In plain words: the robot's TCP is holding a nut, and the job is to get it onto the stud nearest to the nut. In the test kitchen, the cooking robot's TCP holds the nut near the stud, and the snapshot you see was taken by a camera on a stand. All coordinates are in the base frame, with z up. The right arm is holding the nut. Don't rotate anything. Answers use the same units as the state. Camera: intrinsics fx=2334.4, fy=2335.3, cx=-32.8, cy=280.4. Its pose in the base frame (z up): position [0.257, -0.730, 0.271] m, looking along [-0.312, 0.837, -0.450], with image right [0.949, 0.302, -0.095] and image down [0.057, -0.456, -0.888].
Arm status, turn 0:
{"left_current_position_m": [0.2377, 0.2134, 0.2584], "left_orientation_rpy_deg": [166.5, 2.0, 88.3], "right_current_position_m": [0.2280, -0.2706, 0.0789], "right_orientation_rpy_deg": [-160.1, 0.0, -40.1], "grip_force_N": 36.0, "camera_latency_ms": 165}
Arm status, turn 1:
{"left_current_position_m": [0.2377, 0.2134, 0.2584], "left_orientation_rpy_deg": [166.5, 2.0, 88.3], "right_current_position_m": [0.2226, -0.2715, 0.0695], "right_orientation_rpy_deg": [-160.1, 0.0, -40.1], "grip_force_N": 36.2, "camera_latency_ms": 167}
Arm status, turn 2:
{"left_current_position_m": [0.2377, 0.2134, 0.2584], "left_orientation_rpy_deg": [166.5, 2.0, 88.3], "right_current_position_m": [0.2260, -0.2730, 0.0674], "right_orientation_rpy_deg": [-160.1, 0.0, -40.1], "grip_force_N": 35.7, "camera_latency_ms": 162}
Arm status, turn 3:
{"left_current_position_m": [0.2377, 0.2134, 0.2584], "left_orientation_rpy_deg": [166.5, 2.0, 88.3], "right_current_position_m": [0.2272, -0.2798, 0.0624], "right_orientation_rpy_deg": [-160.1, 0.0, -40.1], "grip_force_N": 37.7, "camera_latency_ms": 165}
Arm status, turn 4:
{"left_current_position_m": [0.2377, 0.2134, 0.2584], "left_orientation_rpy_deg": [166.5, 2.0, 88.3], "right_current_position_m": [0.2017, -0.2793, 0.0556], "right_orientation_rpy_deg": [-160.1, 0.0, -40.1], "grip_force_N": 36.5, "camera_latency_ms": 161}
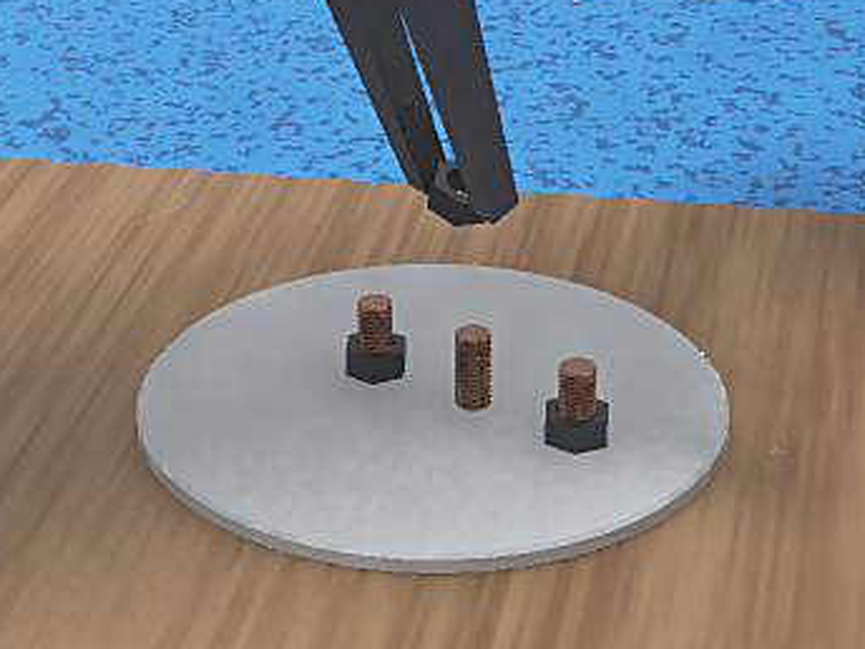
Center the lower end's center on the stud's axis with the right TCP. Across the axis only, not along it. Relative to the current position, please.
[0.0031, 0.0012, 0.0000]

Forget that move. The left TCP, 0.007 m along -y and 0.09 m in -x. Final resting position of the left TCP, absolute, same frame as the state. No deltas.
[0.1477, 0.2064, 0.2584]
